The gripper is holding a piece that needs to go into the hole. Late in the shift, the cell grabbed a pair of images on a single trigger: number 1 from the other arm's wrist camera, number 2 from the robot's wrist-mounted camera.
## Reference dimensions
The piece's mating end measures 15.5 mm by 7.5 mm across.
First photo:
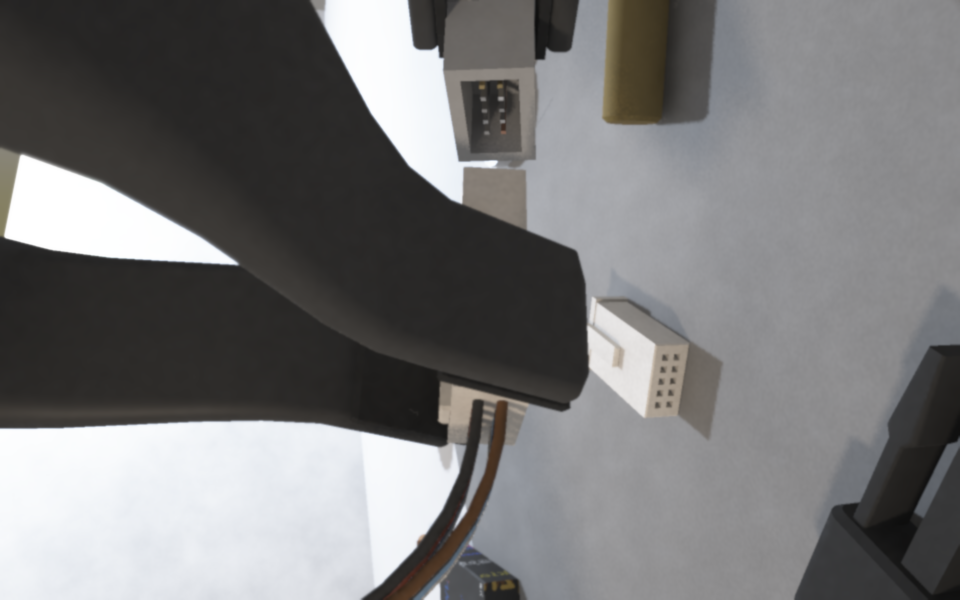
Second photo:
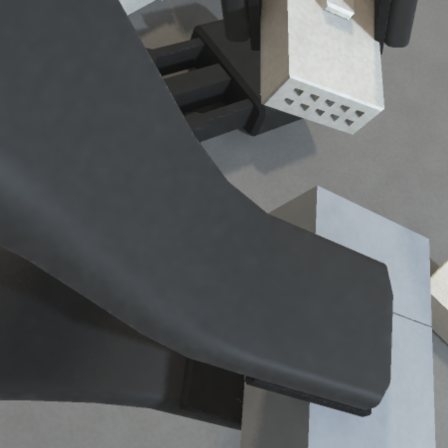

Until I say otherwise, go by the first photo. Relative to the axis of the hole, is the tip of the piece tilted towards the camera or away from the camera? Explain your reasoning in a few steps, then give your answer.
If it were straight, the piece would be seen about 57° from end-on
It's seen about 53° from end-on
Its rear end leans 57 - 53 = 4° towards the camera, so its tip points away from the camera
Answer: away
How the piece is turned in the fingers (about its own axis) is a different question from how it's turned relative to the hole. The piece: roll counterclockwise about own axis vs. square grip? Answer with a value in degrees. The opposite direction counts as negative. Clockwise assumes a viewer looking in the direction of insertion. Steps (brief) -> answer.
Across its tip, its midline runs from (460, 204) to (518, 207)
Square in the fingers, that would run from (465, 194) to (512, 216)
So it's rolled about 32° counterclockwise
Answer: 32
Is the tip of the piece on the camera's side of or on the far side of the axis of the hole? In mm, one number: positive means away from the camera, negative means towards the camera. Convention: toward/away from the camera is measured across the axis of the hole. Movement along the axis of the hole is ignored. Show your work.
The first photo: tip at (489, 205), hole at (492, 118)
The second photo: tip at (323, 108), hole at (343, 229)
Let g be the gap along the axis, d the offset away from the first photo's camera, and s the offset to the right in the first photo
s ≈ -0.2 mm
In the first photo it looks 10.8 mm out along the axis: 0.77 g + 0.63 d = 10.8
In the second photo it looks 16.7 mm out along the axis: 0.89 g - 0.29 d - 0.36 s = 16.7
Solving: g = 17.4 mm, d = -4.1 mm
Answer: -4.1
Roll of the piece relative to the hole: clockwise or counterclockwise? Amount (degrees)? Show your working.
Across its tip, its midline runs from (460, 204) to (518, 207)
Matched to the hole, that would run from (460, 206) to (518, 204)
So it's rolled about 8° clockwise
Answer: clockwise, 8°
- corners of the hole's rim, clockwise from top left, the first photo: (460, 81), (518, 79), (521, 152), (470, 153)
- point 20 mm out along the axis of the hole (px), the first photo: (490, 239)
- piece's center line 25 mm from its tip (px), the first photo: (487, 385)
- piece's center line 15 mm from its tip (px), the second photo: (319, 20)
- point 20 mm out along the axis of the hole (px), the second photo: (346, 105)
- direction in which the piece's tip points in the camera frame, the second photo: [0.02, 0.94, -0.34]
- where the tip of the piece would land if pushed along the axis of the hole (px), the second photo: (319, 219)
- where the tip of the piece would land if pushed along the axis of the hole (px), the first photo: (491, 99)
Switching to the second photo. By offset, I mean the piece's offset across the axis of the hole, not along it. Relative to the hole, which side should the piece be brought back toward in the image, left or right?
Right
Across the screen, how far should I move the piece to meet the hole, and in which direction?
3.2 mm to the right
